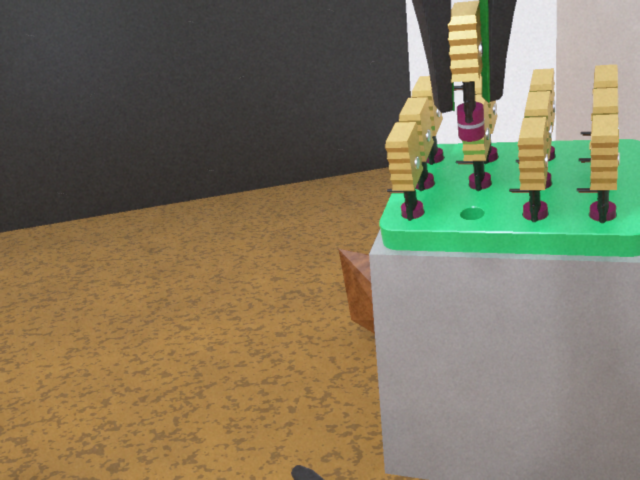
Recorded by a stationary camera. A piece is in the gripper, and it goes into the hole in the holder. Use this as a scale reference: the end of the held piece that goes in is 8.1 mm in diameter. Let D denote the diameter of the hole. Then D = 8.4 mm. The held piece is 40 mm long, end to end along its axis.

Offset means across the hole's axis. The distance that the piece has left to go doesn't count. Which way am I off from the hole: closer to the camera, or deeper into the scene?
Closer to the camera.
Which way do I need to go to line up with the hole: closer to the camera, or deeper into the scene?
Deeper into the scene.
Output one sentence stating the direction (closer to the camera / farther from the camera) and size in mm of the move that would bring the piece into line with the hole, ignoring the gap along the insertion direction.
Move it 12.7 mm farther from the camera.
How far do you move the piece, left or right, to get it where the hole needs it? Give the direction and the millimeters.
2.0 mm left
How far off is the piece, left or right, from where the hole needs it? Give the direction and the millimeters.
2.0 mm right
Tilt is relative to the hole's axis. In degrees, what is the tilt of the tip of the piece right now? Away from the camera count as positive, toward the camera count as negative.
-2°
